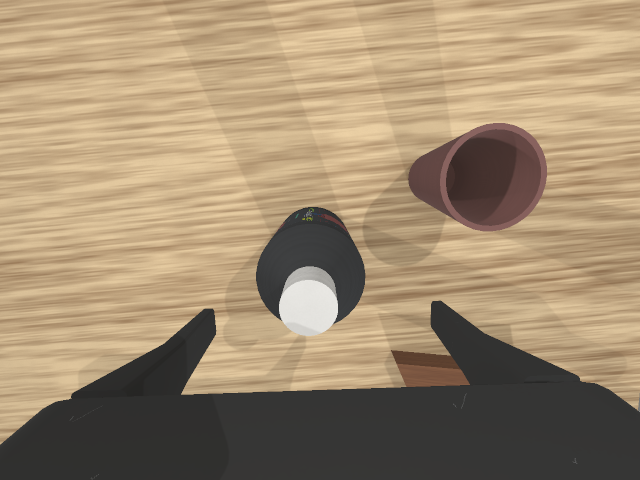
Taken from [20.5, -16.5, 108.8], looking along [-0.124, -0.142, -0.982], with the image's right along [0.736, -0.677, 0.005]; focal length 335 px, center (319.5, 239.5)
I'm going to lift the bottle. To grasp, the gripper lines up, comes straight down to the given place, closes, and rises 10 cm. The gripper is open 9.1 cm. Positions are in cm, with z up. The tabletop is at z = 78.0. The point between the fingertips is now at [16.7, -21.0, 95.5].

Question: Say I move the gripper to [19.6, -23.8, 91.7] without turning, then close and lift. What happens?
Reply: A finger hits the bottle on the way in.

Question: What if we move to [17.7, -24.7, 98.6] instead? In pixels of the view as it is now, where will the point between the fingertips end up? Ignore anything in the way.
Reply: [420, 410]

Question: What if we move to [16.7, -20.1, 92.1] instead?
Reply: [310, 277]
